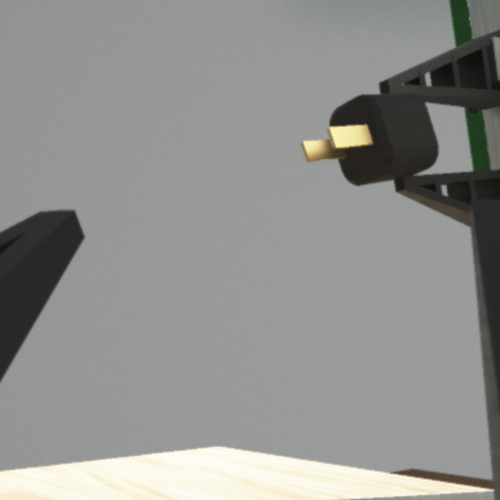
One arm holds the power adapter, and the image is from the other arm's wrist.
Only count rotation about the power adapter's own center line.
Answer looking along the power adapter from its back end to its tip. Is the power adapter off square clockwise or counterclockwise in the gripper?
Clockwise

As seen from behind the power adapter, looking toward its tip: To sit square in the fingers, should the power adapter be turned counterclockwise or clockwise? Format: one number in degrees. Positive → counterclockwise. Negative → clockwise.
8

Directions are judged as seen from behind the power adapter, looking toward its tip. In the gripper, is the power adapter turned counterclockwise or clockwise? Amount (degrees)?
8° clockwise
